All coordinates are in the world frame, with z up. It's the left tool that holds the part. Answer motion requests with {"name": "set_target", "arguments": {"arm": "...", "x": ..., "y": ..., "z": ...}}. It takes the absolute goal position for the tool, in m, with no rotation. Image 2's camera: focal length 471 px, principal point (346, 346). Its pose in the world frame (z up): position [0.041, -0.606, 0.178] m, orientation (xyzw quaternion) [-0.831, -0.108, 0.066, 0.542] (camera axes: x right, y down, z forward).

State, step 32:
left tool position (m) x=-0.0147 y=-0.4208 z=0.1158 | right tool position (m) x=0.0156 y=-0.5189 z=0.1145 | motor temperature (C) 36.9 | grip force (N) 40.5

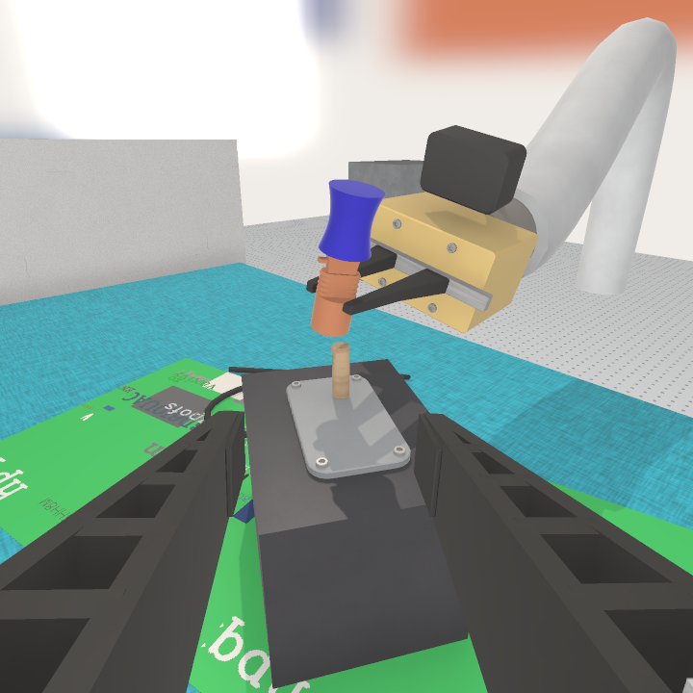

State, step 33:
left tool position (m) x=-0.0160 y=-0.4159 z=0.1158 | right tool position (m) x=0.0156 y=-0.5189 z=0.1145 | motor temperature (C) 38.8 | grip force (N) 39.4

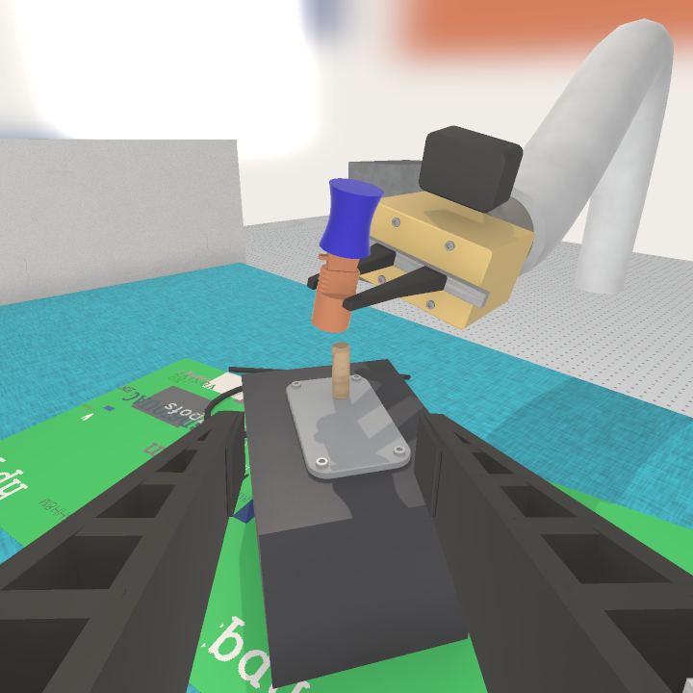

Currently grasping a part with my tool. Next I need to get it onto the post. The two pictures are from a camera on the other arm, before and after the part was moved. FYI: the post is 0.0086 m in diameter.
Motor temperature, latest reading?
38.8 C
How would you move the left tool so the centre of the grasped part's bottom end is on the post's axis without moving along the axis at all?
{"name": "set_target", "arguments": {"arm": "left", "x": -0.0106, "y": -0.4164, "z": 0.1158}}
